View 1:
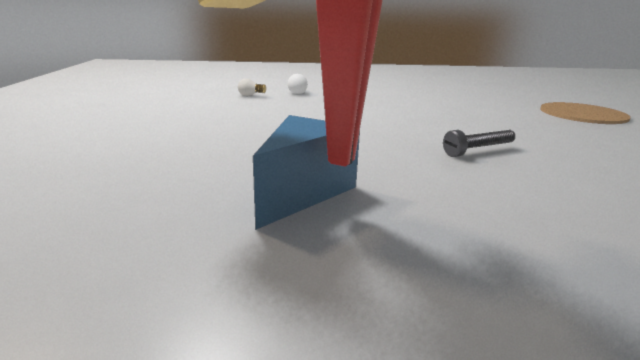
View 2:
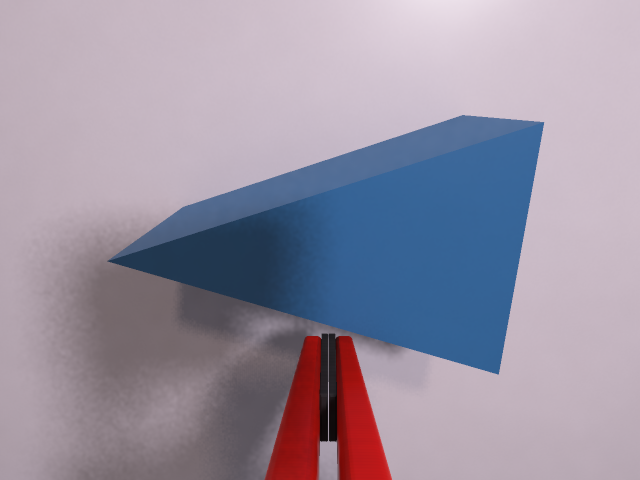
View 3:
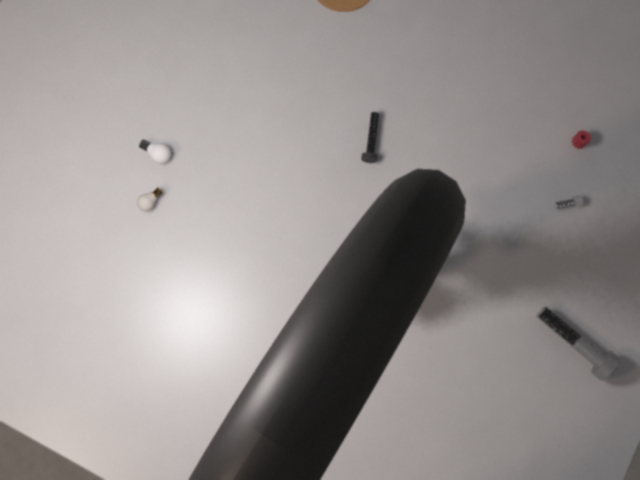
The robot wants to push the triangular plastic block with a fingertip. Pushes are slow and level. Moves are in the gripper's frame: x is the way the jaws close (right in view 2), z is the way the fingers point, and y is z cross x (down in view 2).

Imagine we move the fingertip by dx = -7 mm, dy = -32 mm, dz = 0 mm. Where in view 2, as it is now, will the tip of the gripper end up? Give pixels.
[298, 239]

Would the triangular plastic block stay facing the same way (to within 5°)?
No.

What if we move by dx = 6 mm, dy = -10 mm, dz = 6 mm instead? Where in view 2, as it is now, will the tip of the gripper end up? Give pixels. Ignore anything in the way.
[351, 308]

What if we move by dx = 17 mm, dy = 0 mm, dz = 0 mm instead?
[393, 353]

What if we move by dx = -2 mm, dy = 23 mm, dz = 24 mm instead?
[321, 368]
